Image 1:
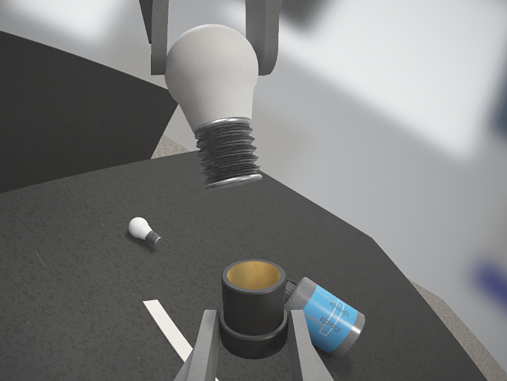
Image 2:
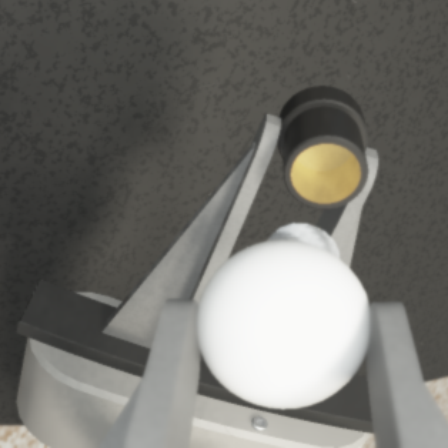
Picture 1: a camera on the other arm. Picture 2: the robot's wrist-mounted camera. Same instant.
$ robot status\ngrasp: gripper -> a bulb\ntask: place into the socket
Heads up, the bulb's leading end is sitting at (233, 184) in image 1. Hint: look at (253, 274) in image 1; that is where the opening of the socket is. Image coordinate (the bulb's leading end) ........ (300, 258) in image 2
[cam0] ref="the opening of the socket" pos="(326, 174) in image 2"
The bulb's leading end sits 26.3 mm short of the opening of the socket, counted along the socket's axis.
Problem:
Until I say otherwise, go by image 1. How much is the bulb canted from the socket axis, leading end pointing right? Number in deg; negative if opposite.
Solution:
11
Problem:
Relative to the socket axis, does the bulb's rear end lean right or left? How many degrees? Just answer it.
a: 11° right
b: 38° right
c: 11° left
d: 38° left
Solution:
c
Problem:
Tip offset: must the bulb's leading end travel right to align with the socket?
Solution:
Yes
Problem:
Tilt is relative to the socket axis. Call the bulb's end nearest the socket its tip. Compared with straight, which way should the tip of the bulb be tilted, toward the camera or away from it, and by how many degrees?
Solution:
Away from the camera, 17°
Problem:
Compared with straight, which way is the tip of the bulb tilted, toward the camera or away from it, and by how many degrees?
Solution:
Toward the camera, 17°
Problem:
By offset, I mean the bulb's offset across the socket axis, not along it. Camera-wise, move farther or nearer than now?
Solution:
Farther
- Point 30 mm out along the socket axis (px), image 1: (253, 165)
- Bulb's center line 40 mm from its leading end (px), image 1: (204, 34)
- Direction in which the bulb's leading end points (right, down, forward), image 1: [0.20, 0.98, -0.02]
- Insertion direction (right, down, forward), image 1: [0.00, 0.97, 0.26]
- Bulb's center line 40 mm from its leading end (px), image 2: (274, 360)
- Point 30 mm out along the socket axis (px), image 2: (334, 262)
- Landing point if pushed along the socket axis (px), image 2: (298, 183)
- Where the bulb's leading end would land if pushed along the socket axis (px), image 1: (236, 282)
